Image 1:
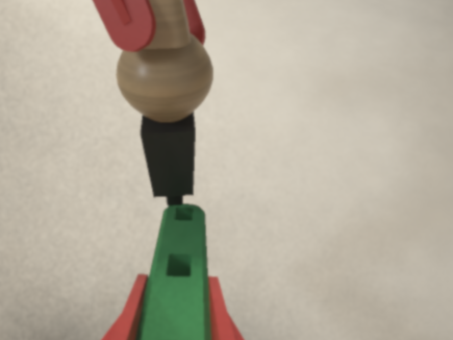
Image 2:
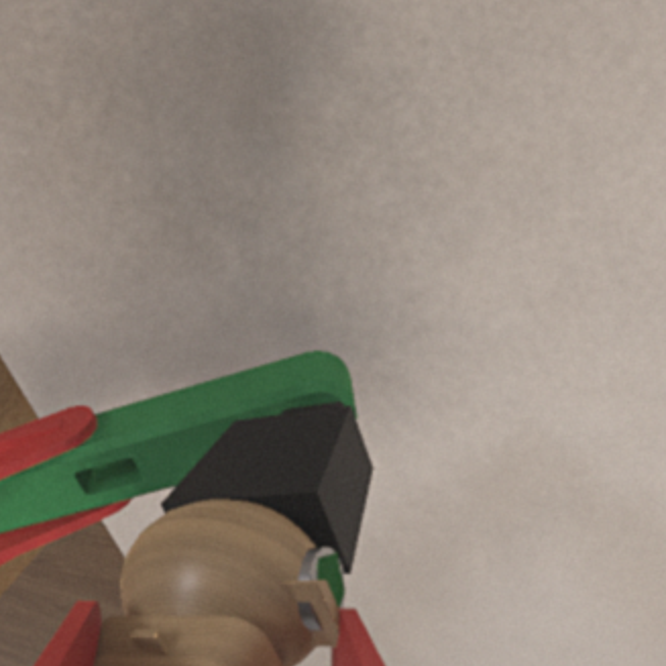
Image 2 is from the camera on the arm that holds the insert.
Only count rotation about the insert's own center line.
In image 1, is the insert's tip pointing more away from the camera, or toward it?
Away
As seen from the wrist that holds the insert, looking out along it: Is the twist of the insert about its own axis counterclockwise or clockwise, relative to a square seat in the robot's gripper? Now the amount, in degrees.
Counterclockwise, 25°
